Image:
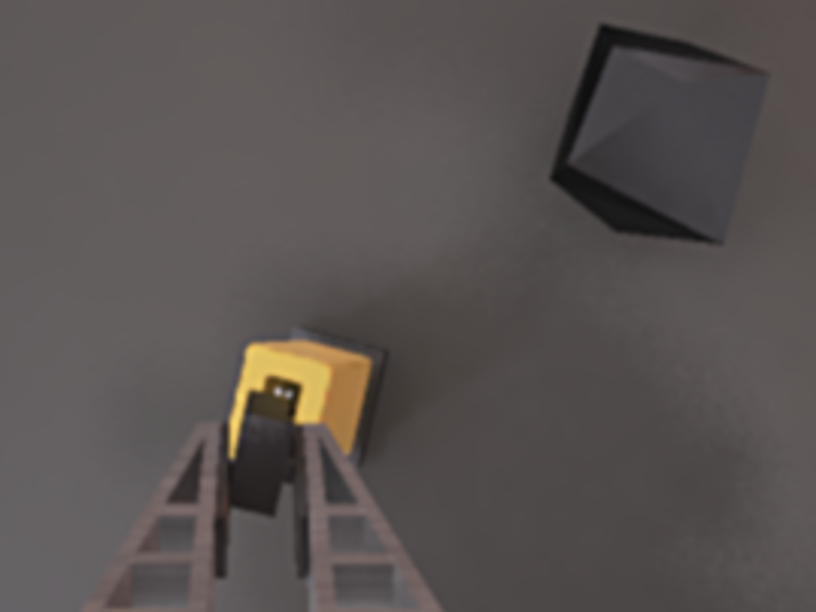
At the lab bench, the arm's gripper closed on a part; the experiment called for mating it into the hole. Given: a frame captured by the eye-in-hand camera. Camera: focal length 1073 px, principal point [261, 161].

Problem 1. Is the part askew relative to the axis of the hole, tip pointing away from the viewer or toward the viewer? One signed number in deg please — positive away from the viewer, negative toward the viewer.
14
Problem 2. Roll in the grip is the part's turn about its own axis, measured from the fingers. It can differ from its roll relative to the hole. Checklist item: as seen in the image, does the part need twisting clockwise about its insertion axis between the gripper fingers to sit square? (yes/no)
No
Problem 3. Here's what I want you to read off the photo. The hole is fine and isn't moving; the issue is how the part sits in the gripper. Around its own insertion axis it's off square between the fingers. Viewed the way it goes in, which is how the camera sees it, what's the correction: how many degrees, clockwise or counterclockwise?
13 degrees counterclockwise
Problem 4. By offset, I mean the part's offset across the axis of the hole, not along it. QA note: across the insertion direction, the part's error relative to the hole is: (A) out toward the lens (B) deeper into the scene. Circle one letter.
A
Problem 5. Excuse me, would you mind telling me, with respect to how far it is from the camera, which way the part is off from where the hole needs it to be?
Too near the camera
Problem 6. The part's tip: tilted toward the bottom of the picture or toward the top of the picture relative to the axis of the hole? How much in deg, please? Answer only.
Up, 9°
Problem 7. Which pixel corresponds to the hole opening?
[277, 410]
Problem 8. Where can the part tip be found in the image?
[260, 426]
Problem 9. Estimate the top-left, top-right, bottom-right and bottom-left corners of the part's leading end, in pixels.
[248, 387], [287, 396], [272, 464], [232, 455]
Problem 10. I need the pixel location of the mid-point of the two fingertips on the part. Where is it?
[261, 451]
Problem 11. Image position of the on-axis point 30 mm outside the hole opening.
[223, 425]
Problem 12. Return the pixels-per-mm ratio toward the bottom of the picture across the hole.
5.8
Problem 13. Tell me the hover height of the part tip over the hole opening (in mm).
19 mm
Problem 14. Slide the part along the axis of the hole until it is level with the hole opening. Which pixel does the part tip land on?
[290, 416]
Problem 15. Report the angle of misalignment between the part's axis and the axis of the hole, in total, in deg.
17°
